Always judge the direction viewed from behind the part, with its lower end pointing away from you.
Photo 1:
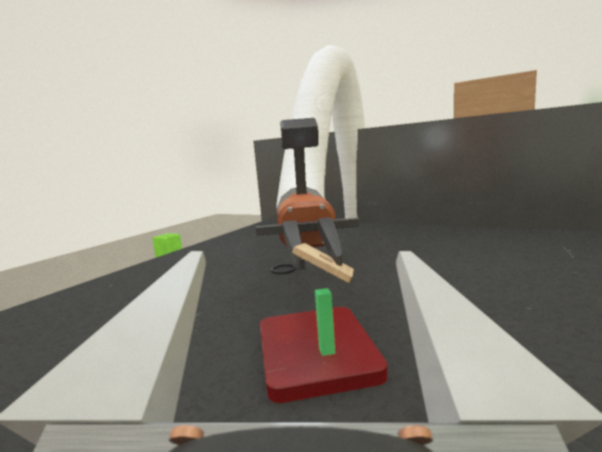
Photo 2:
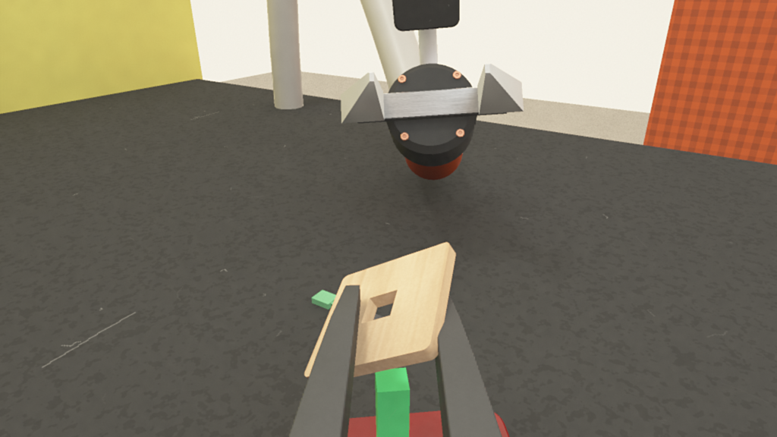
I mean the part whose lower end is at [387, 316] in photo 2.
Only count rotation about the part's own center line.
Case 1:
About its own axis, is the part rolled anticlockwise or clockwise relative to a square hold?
clockwise
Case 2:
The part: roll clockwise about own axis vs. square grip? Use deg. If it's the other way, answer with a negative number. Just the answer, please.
14
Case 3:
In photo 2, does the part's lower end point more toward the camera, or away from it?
away
